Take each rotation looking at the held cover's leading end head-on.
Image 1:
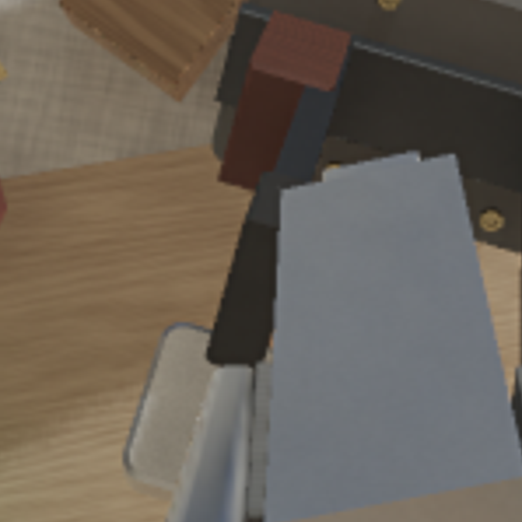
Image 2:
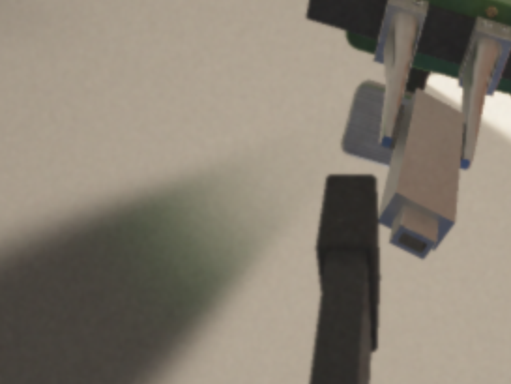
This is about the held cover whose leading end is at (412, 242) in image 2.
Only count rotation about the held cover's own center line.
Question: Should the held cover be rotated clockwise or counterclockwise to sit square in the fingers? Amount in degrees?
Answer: Counterclockwise, 13°
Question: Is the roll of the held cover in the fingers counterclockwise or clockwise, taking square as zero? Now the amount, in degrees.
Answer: Clockwise, 13°
